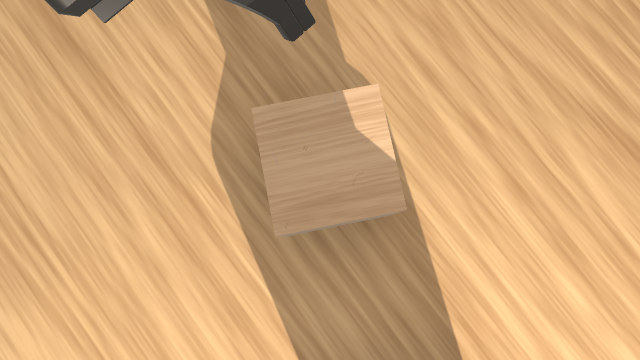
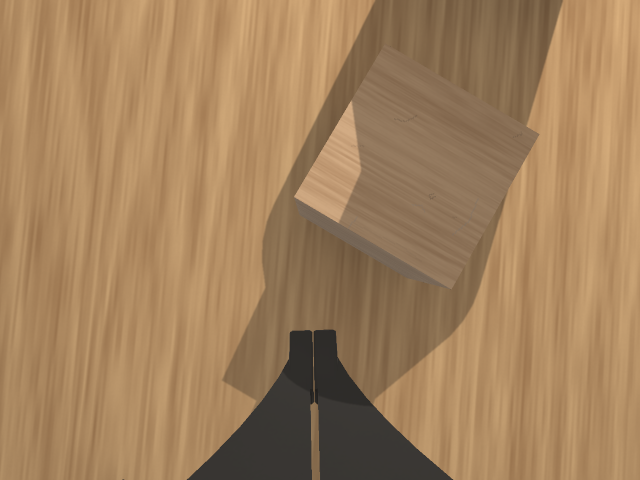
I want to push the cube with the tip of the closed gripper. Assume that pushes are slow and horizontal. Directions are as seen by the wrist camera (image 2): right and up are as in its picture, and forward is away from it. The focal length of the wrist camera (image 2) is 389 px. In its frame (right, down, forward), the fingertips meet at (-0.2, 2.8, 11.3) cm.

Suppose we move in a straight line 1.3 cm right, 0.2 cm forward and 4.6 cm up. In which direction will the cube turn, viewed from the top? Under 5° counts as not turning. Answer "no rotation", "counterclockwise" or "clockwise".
clockwise

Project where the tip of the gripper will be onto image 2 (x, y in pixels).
(357, 180)
